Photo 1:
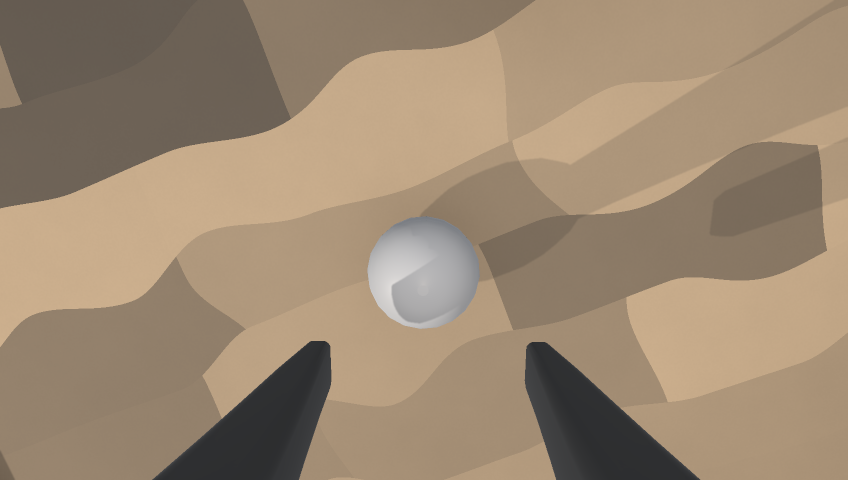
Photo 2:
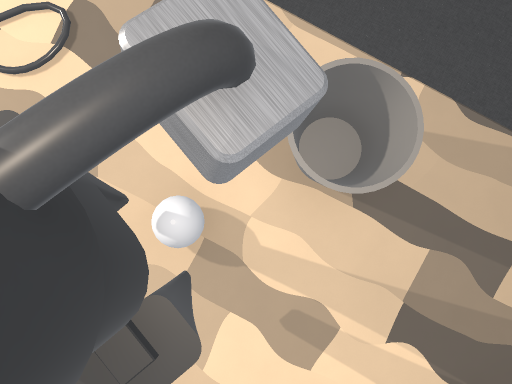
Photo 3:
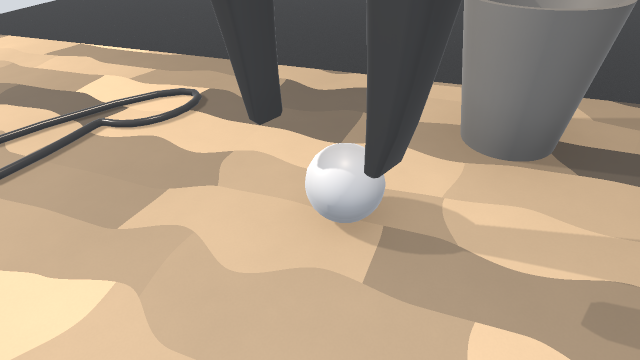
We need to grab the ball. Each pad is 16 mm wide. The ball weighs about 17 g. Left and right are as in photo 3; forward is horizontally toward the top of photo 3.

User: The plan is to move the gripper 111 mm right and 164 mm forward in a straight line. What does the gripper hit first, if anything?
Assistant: The cup
